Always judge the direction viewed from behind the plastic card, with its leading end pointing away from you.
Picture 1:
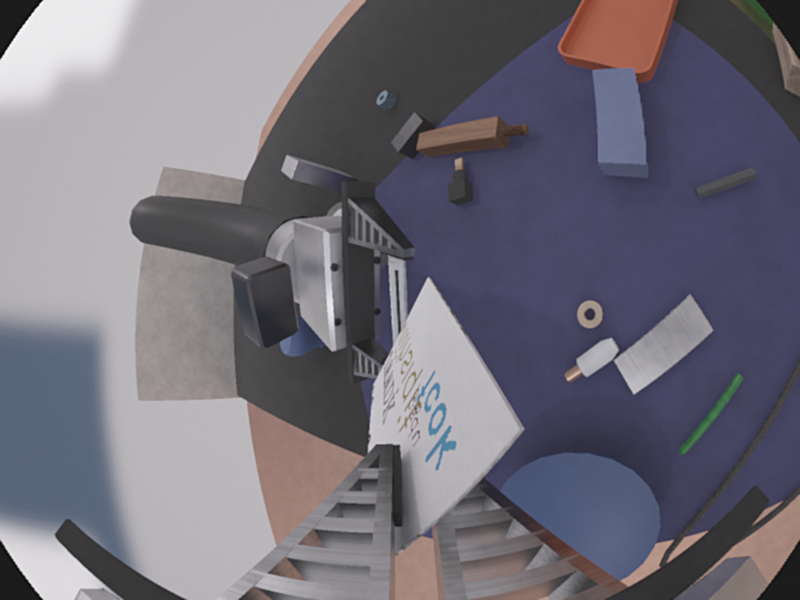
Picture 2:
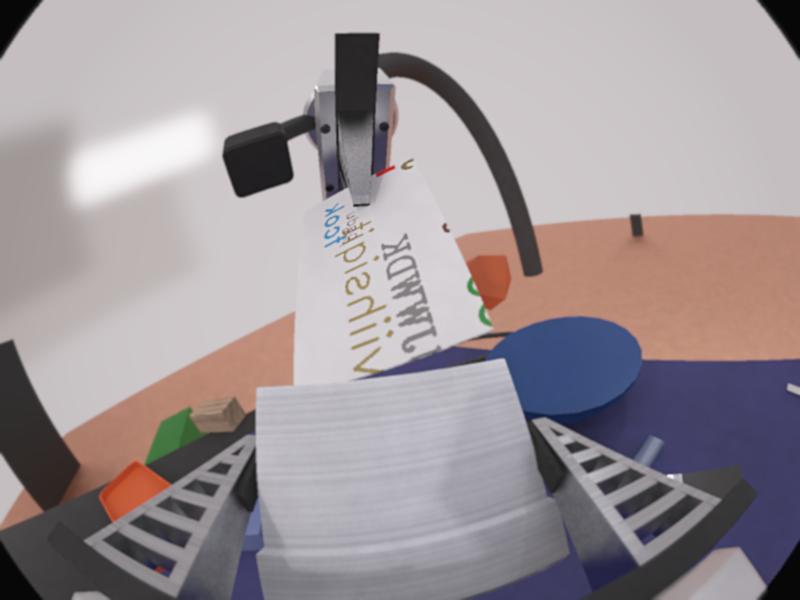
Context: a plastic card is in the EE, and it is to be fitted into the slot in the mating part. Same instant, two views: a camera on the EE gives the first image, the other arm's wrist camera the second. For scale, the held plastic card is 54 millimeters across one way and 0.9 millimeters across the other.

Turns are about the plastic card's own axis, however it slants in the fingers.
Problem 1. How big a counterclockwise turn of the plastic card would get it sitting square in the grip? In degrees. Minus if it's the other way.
27.9
